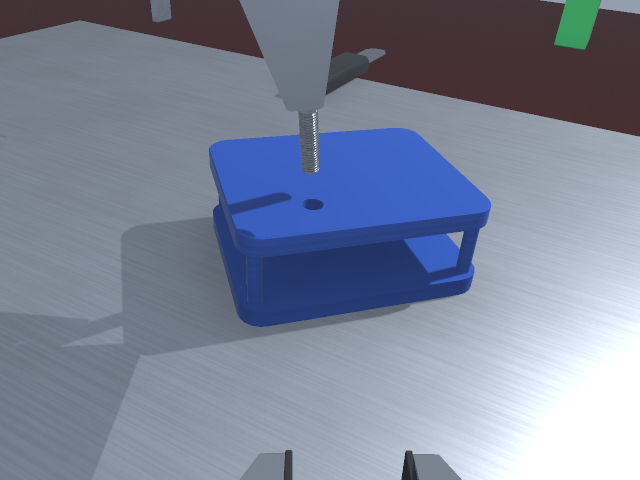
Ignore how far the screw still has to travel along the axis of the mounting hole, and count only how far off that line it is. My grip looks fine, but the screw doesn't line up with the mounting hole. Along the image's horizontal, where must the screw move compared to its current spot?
To the right of it.
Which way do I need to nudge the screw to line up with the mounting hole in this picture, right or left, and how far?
Right, 1.3 mm
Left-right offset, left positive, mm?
1.3 mm
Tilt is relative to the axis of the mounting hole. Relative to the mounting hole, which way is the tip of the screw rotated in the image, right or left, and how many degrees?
Right, 4 degrees
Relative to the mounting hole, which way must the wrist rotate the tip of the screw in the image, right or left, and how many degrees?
Left, 4 degrees
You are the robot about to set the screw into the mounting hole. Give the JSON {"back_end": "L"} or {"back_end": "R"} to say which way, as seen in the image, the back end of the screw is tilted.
{"back_end": "L"}
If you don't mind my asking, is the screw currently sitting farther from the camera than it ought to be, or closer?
farther
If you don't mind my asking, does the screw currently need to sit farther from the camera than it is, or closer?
closer
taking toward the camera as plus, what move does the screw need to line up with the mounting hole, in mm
+7.8 mm
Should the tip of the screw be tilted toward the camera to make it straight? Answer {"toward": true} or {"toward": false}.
{"toward": true}
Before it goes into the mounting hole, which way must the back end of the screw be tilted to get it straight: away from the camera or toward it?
The back end must be tilted 15° away from the camera.
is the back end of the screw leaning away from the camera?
no
